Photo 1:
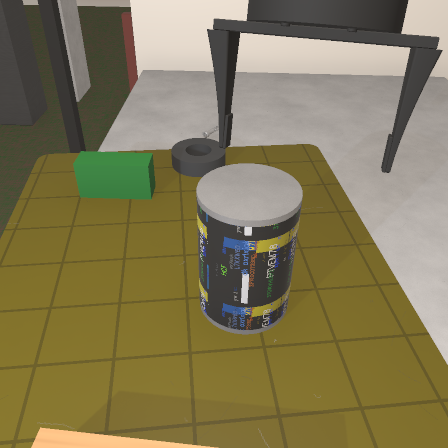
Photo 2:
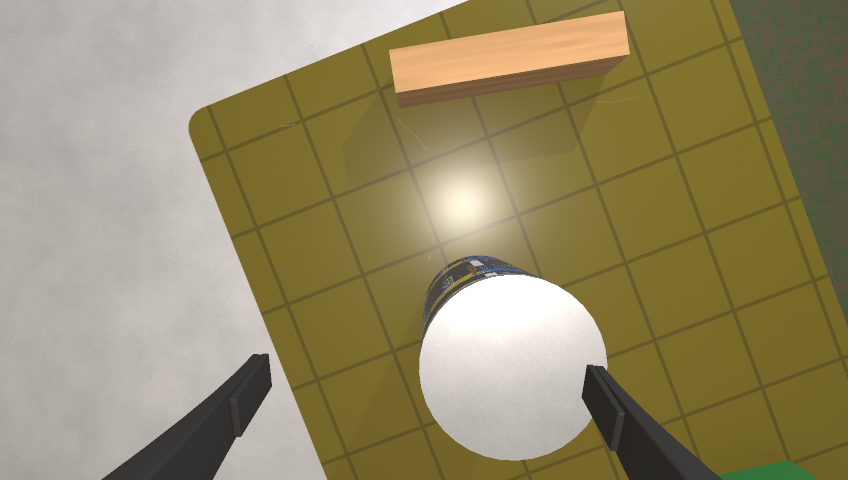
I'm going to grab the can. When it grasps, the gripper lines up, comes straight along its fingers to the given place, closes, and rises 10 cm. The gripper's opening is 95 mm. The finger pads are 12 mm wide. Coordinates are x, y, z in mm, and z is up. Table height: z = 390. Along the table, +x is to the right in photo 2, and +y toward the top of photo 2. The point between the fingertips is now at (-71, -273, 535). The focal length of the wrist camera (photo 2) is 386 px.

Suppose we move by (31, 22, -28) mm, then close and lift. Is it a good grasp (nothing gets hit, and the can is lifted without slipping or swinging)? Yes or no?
No

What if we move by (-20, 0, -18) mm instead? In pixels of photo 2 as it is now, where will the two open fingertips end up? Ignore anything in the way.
(236, 350) and (505, 359)

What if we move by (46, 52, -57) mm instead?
(423, 207) and (638, 213)

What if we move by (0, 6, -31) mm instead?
(304, 323) and (551, 331)

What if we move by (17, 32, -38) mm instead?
(350, 256) and (589, 263)

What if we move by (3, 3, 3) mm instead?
(277, 364) and (599, 375)

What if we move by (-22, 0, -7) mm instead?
(212, 362) and (504, 372)

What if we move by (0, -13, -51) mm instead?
(319, 355) and (536, 362)
